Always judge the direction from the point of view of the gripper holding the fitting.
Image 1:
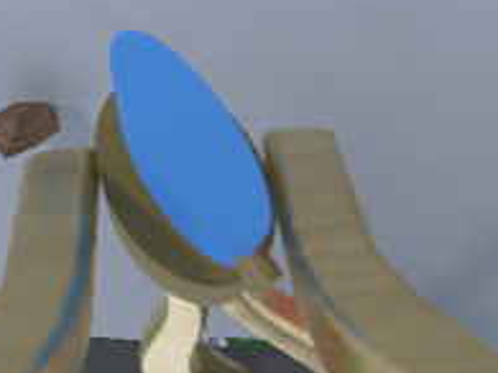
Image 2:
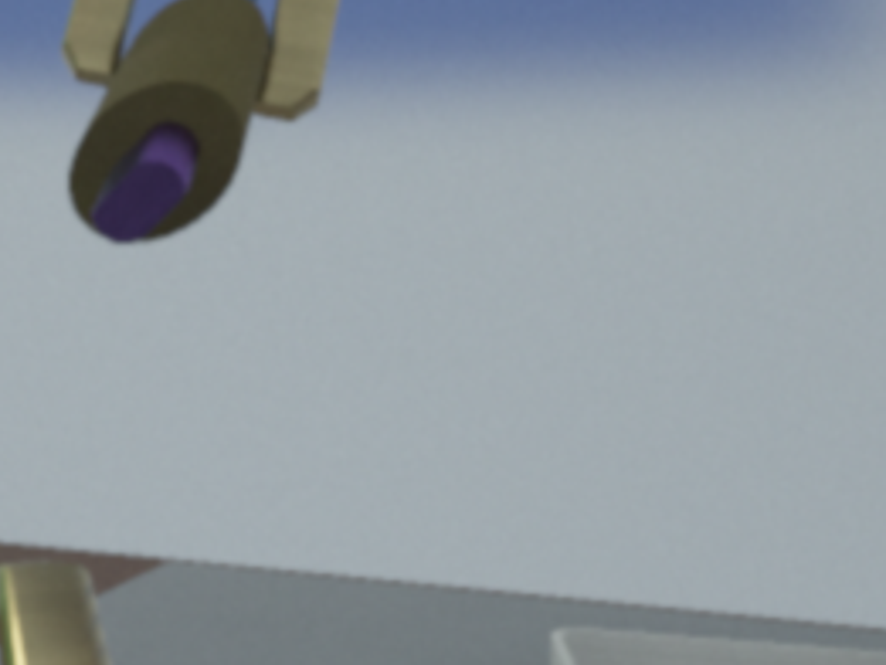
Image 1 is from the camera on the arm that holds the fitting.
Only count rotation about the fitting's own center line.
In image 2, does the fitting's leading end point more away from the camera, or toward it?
toward
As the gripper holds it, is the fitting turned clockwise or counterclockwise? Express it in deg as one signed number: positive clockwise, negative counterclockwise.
-30
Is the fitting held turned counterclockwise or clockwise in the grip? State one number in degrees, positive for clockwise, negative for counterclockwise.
-30
